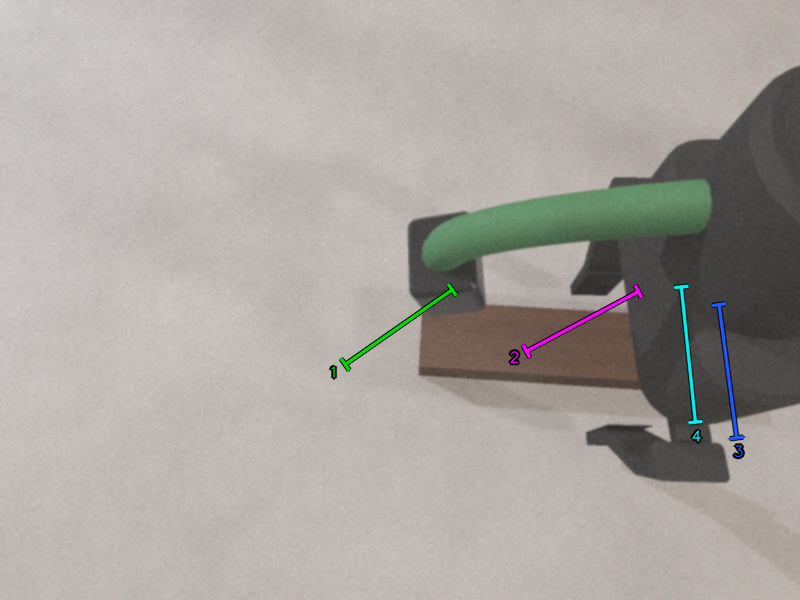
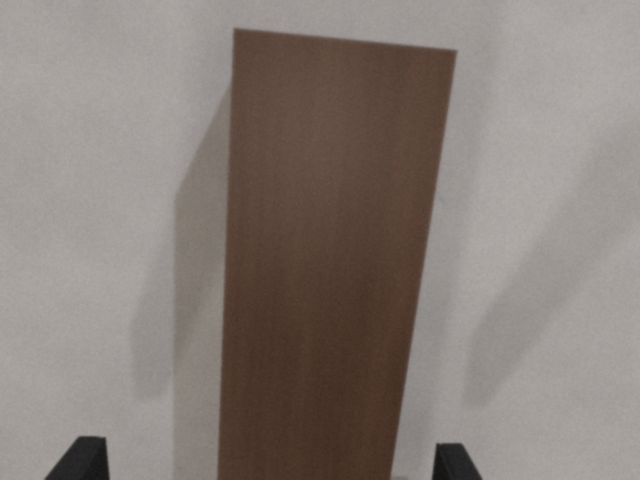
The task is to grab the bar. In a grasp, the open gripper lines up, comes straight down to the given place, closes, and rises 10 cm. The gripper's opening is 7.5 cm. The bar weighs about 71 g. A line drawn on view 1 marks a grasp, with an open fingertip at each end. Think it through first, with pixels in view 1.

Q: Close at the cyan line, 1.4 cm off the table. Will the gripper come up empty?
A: Open fingertips: (695, 422) and (681, 286)
Way in: clear.
The fingers overlap it by 0.7 cm from their tips.
Width at the pads: 3.7 cm
Once gripped, the pads press on it head-on.
Weight: about 71 g
Center of mass: (558, 347), 6.9 cm horizontally from the middle of where it's gripped
The pads can hold that.
Answer: No
